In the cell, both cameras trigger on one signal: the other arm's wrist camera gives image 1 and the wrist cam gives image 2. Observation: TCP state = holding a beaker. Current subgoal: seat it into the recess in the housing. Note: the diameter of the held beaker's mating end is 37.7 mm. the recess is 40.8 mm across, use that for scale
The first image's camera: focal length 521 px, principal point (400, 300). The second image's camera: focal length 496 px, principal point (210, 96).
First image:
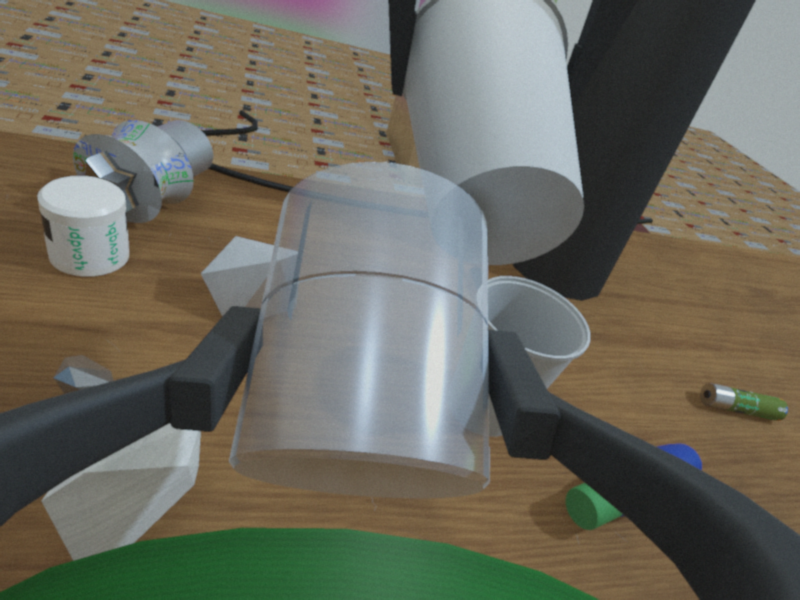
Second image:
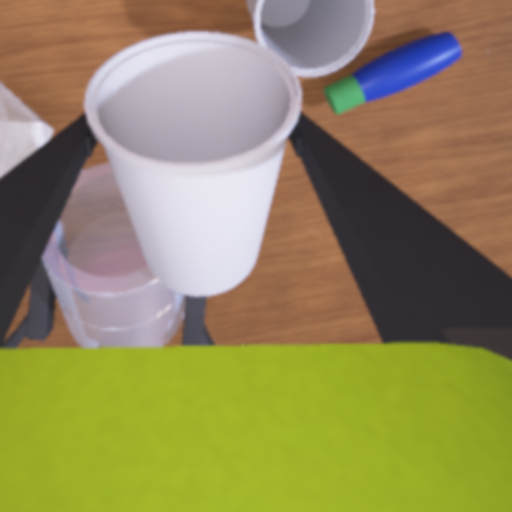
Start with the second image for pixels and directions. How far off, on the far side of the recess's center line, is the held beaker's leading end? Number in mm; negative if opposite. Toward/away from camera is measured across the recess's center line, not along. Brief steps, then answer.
The second image: tip at (201, 242), recess at (115, 220)
The first image: tip at (506, 221), recess at (384, 231)
Let g be the gap along the axis, d the offset away from the second image's camera, and s the offset to the right in the second image
s ≈ 28.4 mm
In the second image it looks -12.5 mm out along the axis: 0.53 g + 0.84 d - 0.13 s = -12.5
In the first image it looks 5.5 mm out along the axis: 0.83 g - 0.55 d - 0.11 s = 5.5
Solving: g = 2.4 mm, d = -12.0 mm
=> -12.0
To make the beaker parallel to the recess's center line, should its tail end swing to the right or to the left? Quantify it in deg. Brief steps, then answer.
Tip at (201, 242)
50 mm back along its center line: (195, 133)
If it were straight, that would be at (208, 146)
The difference has a component of 11.0 px to the left
At about 3.76 px/mm, that's 11.0 / 3.76 = 2.9 mm
Its tail end leans asin(2.9 / 50) = 3° that way, so its tip points to the right
=> 3° right
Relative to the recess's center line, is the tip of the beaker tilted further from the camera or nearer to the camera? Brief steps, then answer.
If it were straight, the beaker would be seen about 29° from end-on
It's seen about 35° from end-on
Its tail end leans 35 - 29 = 6° further from the camera, so its tip points nearer to the camera
=> nearer
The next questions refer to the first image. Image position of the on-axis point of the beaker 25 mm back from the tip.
(494, 151)
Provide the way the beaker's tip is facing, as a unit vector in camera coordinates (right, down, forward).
[0.02, 0.85, -0.52]
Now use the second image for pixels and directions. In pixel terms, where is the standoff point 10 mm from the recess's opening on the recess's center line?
(113, 204)
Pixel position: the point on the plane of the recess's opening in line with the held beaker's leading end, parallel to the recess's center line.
(201, 246)
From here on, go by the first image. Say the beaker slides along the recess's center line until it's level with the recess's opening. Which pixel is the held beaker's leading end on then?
(506, 229)
